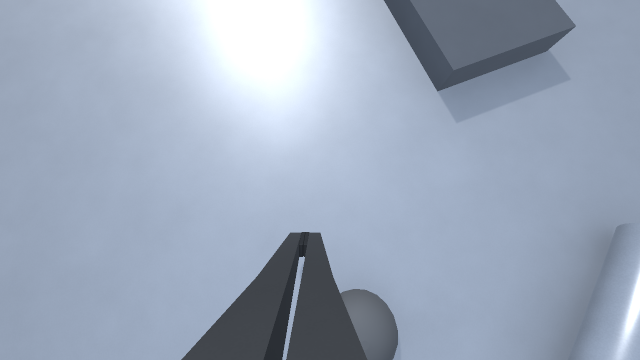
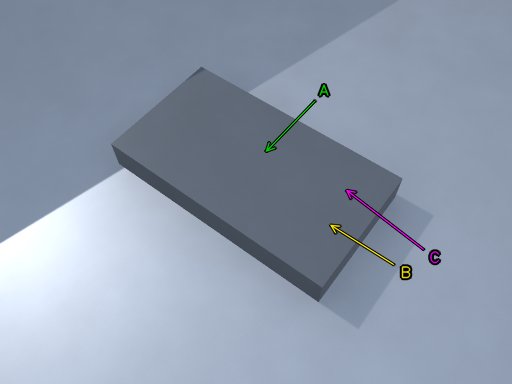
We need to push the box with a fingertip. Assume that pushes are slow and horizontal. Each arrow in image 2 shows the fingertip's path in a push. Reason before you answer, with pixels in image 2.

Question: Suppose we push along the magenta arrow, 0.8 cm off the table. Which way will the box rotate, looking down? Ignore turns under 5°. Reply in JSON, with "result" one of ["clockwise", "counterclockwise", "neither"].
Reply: Center of mass: (253, 170)
Path: (423, 249) to (346, 190)
Looking along the push, its line passes 3.8 cm right of the center of mass.
Pushing on the right turns it counterclockwise.
Answer: {"result": "counterclockwise"}
